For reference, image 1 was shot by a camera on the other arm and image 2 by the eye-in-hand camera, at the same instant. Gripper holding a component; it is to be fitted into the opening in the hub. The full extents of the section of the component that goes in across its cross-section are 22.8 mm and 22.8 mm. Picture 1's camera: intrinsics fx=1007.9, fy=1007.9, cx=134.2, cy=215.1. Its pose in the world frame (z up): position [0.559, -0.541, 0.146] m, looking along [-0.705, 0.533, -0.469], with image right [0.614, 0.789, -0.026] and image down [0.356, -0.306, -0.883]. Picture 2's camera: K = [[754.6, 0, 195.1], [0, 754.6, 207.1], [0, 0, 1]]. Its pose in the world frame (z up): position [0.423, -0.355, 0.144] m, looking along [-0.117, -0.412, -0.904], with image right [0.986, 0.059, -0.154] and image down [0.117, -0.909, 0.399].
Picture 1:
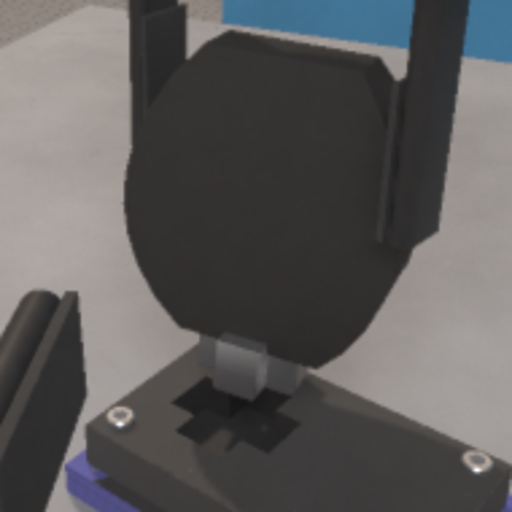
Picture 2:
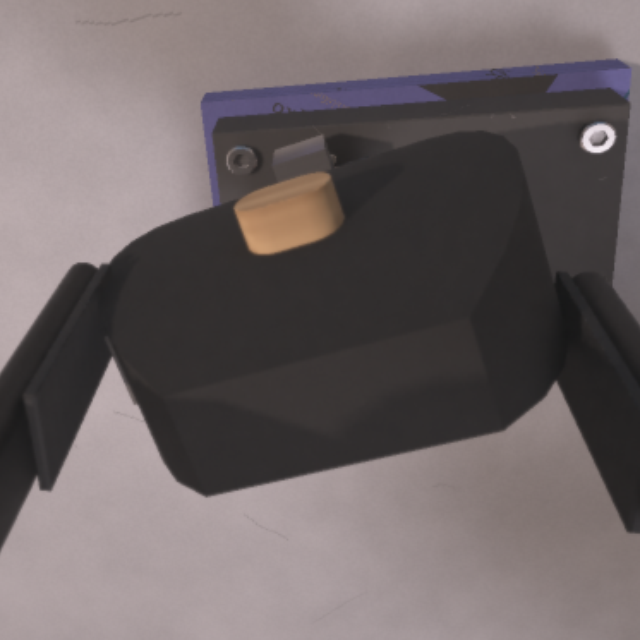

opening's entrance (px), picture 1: (235, 412)
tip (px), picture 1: (251, 370)
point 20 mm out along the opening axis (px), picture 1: (237, 336)
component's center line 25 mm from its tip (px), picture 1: (264, 271)
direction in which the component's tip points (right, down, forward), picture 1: [-0.06, 0.90, 0.42]
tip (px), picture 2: (317, 196)
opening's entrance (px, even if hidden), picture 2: (335, 233)
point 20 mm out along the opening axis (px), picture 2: (337, 281)
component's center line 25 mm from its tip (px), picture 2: (320, 242)
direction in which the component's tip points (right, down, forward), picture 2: [0.14, -0.31, 0.94]
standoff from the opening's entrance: 4.1 mm
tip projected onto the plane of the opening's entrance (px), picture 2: (317, 187)
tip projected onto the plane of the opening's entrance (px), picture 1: (251, 385)
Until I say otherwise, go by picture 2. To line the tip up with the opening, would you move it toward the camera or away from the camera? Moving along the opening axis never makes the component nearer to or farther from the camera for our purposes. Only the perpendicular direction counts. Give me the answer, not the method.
away
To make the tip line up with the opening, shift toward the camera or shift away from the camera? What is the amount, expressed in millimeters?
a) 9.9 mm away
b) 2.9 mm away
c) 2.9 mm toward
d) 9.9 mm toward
a
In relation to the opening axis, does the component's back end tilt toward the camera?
yes
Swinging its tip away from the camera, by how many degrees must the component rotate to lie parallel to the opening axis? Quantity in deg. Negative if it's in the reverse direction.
-5
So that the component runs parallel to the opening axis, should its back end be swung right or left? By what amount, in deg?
left, 1°
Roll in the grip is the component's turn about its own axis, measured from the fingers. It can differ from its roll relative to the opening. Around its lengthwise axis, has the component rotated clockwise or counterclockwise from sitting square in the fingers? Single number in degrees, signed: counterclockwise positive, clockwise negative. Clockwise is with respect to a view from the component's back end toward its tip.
18
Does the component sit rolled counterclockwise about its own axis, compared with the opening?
yes
